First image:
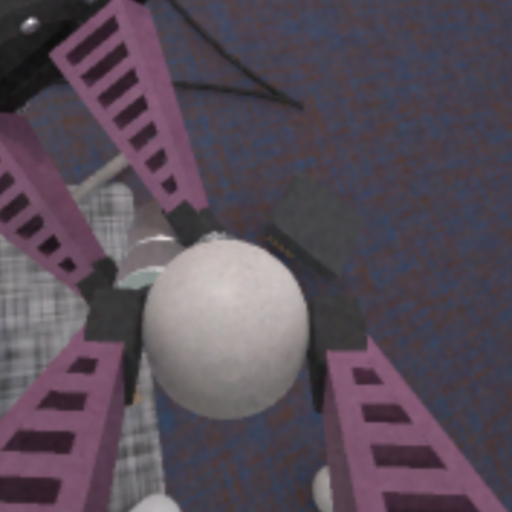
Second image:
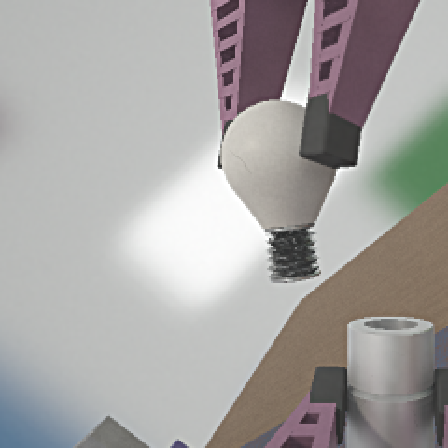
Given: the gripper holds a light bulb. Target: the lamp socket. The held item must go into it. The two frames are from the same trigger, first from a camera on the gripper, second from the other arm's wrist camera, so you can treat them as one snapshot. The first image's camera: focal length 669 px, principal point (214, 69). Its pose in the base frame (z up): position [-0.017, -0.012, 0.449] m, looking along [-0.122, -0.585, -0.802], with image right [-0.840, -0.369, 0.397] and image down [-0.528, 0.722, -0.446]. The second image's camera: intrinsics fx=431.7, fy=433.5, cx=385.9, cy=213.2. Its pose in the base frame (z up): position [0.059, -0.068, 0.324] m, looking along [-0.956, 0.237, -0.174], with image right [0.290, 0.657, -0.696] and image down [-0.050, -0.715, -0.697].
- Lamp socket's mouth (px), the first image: (156, 310)
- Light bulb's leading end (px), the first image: (218, 260)
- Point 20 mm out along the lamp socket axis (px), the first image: (148, 363)
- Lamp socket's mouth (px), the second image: (391, 323)
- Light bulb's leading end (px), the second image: (295, 277)
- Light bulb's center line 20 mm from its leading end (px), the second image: (286, 202)
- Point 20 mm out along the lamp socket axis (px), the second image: (391, 251)
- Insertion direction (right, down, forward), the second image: [-0.01, 1.00, -0.06]
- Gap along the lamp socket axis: 13.0 mm
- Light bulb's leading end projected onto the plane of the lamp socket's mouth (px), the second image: (294, 327)
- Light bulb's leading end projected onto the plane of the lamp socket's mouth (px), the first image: (218, 234)

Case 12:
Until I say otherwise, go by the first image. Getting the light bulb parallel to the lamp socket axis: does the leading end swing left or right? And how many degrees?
Right, 1 degree

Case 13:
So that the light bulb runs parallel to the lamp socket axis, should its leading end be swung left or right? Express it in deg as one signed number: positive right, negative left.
1

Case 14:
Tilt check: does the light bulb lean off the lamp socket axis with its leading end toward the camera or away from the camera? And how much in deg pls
Away, 9 degrees

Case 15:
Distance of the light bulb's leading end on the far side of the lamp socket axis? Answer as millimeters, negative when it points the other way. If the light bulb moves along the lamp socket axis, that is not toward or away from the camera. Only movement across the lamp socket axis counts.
-22.3
